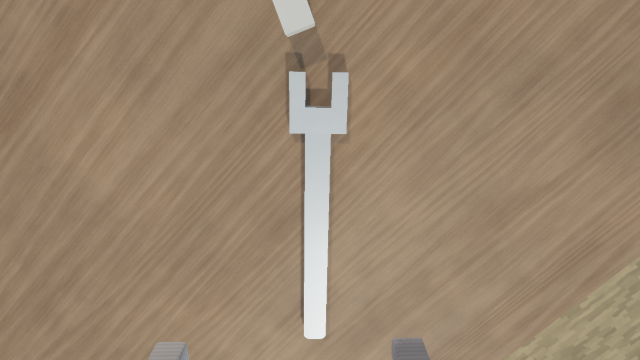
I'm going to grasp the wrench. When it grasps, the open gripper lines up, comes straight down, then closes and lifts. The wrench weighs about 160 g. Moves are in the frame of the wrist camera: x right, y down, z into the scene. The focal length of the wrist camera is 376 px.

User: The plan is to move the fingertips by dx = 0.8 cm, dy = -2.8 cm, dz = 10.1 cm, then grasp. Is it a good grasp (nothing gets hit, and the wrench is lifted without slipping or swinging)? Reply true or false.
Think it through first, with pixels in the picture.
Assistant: Open fingertips: [261, 225] and [371, 223]
Their height above the table: 0.4 cm
Way in: clear.
The fingers overlap it by 0.4 cm from their tips.
Width at the pads: 1.3 cm
Once gripped, the pads press on it head-on.
Weight: about 160 g
Center of mass: [316, 206], 1.1 cm horizontally from the middle of where it's gripped
The pads can hold that.
Answer: true

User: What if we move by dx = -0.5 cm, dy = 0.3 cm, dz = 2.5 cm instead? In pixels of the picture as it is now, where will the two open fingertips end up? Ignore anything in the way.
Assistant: [197, 329] and [365, 326]

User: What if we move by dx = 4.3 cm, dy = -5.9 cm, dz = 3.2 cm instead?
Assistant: [321, 168] and [481, 166]
